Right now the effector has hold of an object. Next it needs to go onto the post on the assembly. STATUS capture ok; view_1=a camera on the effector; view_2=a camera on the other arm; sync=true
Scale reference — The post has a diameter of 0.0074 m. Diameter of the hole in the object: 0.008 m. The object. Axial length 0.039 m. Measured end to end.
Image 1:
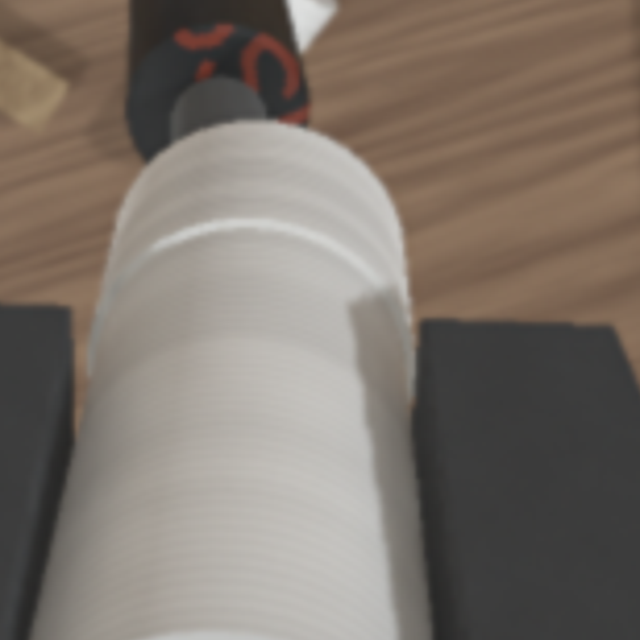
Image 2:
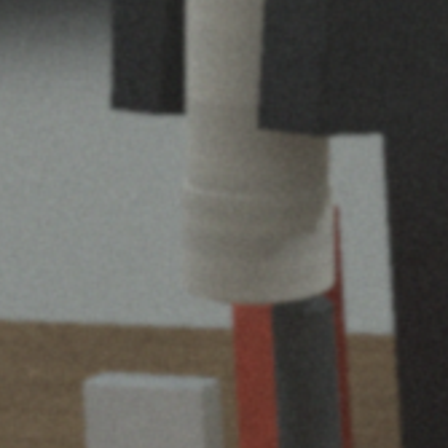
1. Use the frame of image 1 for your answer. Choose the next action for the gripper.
Tilt the object's rear end 6° to the right, pivoting on its leading end. Move the object 1.7 mm to the left and 5.6 mm further from the camera. Then slide it straight on.
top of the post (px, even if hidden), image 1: (237, 316)
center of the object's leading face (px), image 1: (258, 252)
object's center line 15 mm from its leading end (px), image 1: (248, 405)
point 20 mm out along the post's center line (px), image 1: (259, 545)
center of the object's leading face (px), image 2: (257, 283)
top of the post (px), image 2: (301, 295)
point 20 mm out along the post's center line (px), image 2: (291, 122)
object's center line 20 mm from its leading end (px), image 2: (258, 109)
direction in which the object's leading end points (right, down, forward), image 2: [-0.01, 1.00, 0.04]
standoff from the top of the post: 2.3 mm
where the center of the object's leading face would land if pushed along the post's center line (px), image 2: (259, 304)
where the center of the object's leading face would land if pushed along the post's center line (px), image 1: (255, 232)

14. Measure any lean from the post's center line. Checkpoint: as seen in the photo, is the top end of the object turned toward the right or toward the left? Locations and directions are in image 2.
right

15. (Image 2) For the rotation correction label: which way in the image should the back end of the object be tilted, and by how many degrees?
Left, 3°
